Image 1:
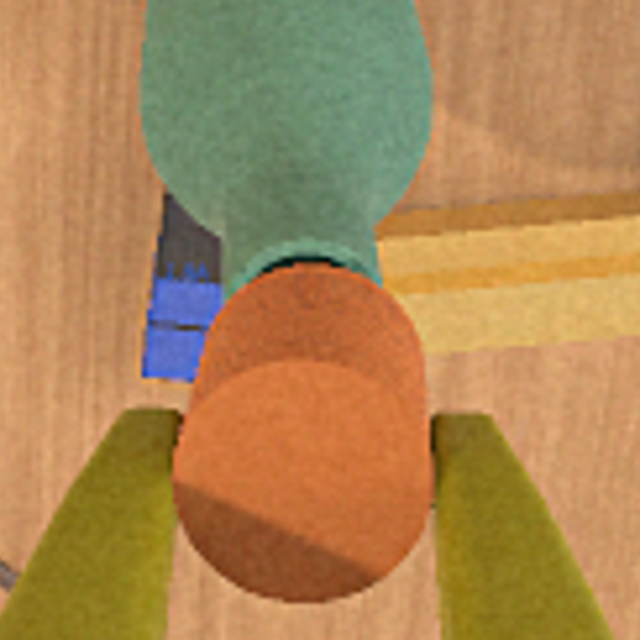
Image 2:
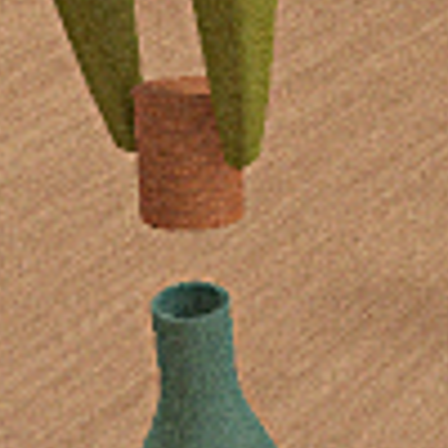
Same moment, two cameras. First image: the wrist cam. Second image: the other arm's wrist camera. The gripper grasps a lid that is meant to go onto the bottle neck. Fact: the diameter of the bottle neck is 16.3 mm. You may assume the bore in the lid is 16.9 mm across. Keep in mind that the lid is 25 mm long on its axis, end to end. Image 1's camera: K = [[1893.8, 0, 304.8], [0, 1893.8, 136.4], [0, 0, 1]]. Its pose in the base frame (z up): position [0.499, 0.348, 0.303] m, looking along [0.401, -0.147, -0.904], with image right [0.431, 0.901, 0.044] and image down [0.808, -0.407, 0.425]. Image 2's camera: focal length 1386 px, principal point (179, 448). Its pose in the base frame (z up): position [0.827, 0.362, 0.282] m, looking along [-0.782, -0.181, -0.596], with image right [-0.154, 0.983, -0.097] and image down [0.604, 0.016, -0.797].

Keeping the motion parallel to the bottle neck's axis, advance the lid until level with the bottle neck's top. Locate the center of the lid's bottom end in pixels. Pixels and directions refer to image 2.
(199, 291)
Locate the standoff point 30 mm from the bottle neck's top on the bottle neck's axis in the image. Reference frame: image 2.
(175, 164)
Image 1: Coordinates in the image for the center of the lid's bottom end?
(313, 371)
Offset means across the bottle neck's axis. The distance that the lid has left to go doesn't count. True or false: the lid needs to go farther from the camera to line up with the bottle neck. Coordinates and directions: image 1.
True
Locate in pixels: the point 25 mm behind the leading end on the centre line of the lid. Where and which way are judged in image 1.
(302, 481)
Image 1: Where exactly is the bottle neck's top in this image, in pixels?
(305, 312)
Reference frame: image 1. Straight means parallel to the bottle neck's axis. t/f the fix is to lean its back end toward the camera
false
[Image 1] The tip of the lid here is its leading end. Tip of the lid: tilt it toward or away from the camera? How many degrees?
Toward, 12°
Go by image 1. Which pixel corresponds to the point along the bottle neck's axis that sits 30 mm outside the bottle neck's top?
(320, 489)
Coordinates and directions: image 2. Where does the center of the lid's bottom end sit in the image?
(192, 217)
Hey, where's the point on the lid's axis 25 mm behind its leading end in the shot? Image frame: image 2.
(187, 88)
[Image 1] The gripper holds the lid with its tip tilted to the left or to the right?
The tip is tilted to the right.
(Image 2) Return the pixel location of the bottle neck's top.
(189, 300)
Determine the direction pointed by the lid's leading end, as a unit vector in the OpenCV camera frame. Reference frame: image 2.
[0.04, 0.91, 0.41]
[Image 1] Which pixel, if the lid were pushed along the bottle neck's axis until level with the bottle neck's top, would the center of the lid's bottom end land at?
(304, 279)
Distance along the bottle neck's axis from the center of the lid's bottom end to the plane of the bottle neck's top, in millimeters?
17 mm
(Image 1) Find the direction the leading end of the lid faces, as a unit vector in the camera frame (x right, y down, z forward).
[0.04, -0.23, 0.97]
